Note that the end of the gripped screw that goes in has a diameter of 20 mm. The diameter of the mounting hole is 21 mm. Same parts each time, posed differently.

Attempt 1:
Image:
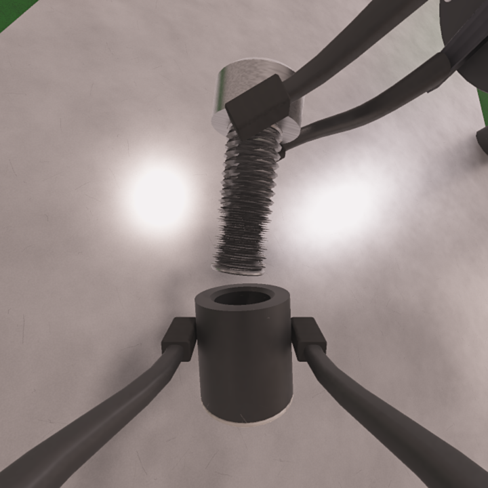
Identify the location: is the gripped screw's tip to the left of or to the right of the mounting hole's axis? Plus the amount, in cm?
0.13 cm left
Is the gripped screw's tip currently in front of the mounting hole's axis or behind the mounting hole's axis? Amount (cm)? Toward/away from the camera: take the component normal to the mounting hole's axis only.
0.28 cm in front
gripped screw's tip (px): (237, 271)

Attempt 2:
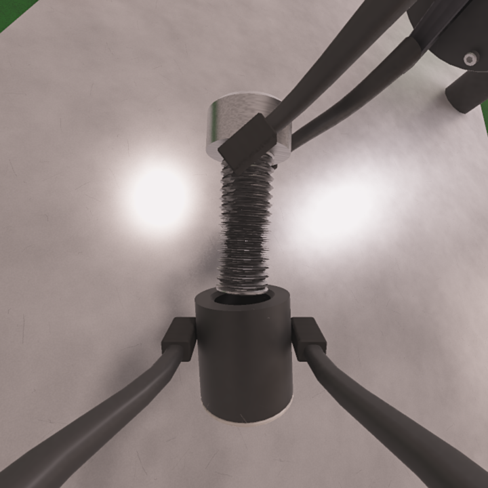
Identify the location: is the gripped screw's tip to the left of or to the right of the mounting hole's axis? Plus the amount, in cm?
0.00 cm
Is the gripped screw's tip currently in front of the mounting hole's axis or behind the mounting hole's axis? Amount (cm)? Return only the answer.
0.01 cm in front
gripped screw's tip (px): (242, 290)

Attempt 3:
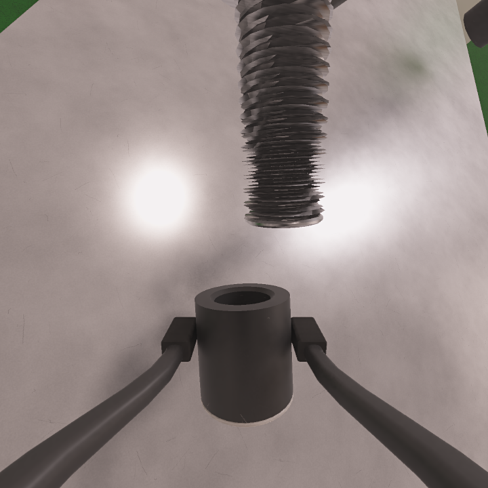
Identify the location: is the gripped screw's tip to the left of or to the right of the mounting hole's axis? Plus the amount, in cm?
1.31 cm right
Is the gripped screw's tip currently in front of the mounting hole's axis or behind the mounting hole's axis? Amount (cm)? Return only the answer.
2.80 cm in front
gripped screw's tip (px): (283, 220)

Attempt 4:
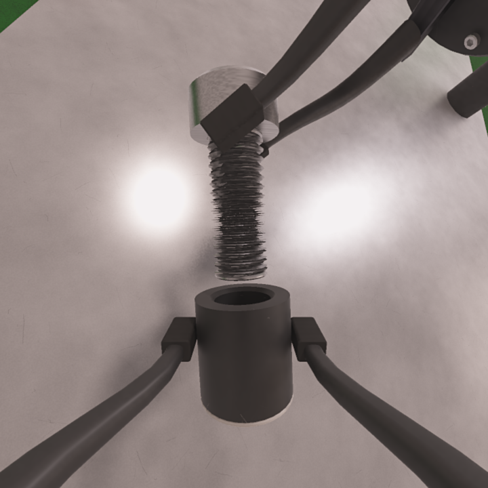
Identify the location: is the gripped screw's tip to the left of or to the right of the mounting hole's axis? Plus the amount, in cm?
0.00 cm
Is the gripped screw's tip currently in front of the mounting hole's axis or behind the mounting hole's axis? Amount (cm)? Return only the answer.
0.00 cm
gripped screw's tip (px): (241, 275)

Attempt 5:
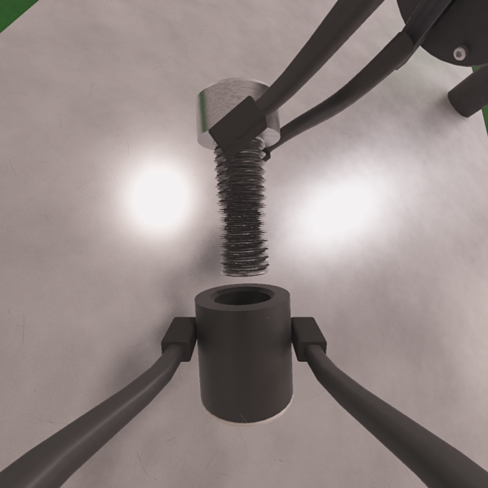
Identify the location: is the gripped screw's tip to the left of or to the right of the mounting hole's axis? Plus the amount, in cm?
0.14 cm right
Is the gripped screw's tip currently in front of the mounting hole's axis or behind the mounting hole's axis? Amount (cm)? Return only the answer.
0.63 cm behind
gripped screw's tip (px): (244, 272)

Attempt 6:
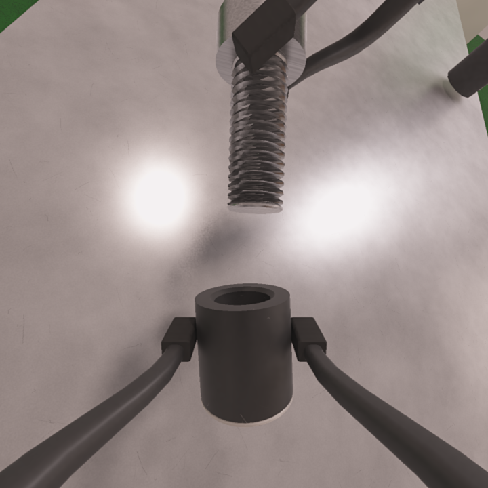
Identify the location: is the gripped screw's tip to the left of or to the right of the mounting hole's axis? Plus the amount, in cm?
0.59 cm right
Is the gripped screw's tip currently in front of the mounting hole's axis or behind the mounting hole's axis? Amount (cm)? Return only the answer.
0.35 cm in front
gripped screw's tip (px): (254, 210)

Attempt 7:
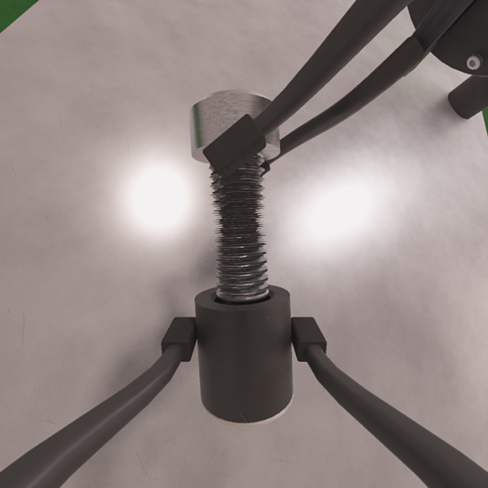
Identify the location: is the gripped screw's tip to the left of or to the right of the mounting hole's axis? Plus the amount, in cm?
0.02 cm right
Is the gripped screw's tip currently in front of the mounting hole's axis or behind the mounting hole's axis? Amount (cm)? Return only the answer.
0.04 cm in front
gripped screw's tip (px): (242, 294)

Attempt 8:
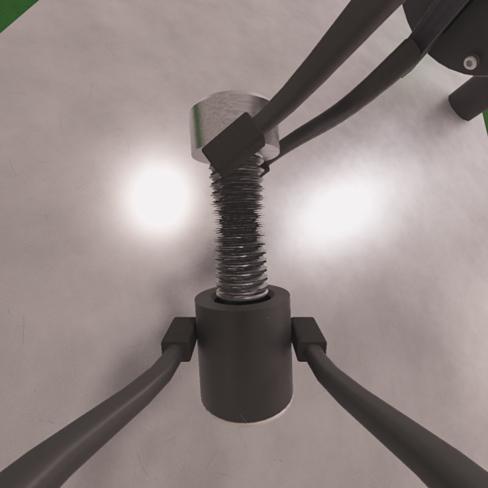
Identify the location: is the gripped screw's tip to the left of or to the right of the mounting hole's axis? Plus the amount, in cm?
0.00 cm
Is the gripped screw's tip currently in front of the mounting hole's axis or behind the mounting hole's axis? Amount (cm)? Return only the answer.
0.00 cm
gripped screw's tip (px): (242, 294)
